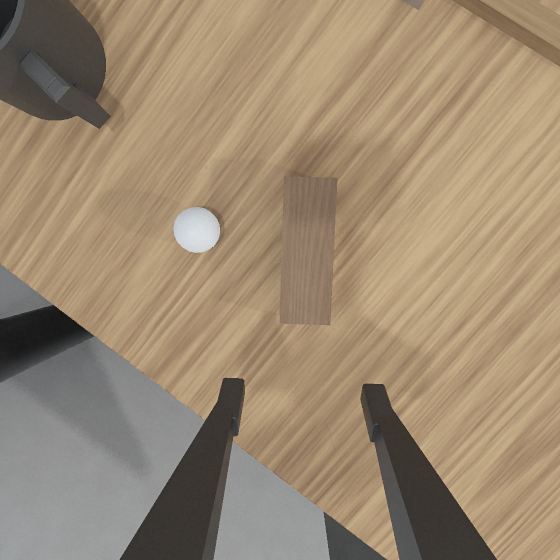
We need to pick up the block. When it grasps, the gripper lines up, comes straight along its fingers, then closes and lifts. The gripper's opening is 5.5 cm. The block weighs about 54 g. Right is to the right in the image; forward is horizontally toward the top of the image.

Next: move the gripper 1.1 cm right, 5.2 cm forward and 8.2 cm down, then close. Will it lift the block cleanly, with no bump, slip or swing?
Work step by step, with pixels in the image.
Open fingertips: (273, 266) and (353, 268)
Their height above the table: 2.8 cm
Way in: clear.
Between the pads: nothing. They close 0.3 cm short of it.
Answer: No

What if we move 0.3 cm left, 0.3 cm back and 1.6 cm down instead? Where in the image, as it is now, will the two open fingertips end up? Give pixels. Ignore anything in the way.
(243, 379) and (349, 383)

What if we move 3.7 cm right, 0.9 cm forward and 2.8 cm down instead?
(317, 351) and (417, 355)

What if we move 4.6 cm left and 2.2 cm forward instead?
(146, 341) and (262, 346)

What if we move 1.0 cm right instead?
(264, 387) and (381, 391)
